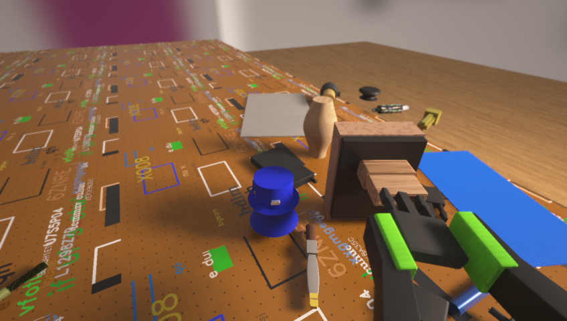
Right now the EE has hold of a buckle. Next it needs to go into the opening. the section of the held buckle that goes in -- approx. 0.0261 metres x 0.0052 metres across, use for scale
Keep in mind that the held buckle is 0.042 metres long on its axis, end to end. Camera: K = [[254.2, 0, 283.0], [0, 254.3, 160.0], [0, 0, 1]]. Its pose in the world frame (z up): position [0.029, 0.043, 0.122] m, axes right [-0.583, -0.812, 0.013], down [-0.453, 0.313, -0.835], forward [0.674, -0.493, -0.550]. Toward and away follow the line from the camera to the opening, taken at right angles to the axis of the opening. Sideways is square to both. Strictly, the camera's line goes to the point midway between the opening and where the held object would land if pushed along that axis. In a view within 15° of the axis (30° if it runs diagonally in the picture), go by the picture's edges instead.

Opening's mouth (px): [401, 200]
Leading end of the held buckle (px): [400, 194]
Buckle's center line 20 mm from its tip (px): [414, 221]
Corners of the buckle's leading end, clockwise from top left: [382, 187], [421, 195], [416, 202], [378, 194]
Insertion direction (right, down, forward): [-0.03, -0.55, 0.83]
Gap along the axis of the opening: 10 mm
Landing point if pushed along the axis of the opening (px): [393, 183]
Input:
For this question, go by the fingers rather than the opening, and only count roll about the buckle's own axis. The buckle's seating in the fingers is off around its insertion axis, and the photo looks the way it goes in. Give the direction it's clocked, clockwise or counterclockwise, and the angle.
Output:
clockwise, 15°
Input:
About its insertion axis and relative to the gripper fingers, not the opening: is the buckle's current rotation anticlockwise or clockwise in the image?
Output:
clockwise
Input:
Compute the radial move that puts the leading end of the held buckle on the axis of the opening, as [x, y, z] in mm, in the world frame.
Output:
[-4.6, -6.8, -13.0]
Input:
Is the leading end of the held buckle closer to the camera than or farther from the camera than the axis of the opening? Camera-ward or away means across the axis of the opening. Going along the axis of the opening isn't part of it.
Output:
Closer
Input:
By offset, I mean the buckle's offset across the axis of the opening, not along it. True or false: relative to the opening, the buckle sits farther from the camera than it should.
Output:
False
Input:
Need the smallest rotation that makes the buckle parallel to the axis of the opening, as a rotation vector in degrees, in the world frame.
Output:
[0, 0, 3]
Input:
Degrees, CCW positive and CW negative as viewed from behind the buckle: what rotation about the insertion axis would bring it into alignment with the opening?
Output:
13°
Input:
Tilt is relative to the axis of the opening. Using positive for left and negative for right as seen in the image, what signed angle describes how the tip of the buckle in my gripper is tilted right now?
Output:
-2°
